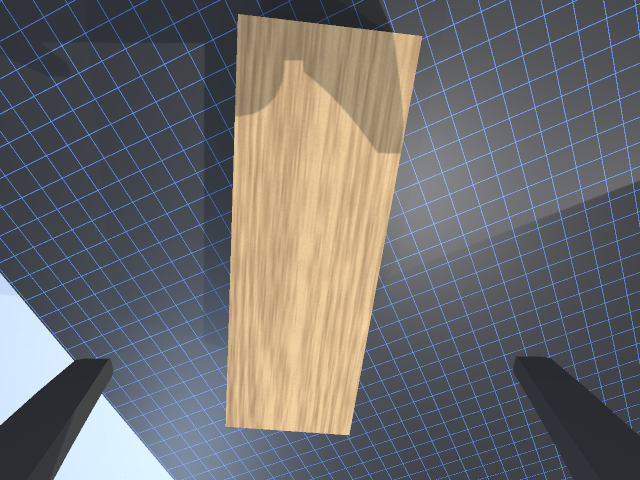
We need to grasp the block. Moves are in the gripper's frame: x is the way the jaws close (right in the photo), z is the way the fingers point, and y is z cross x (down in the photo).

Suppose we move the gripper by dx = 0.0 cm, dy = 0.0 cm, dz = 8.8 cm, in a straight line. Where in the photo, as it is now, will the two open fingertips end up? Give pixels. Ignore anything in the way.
[198, 223] and [428, 223]

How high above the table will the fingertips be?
5.3 cm

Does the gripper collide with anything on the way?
No.
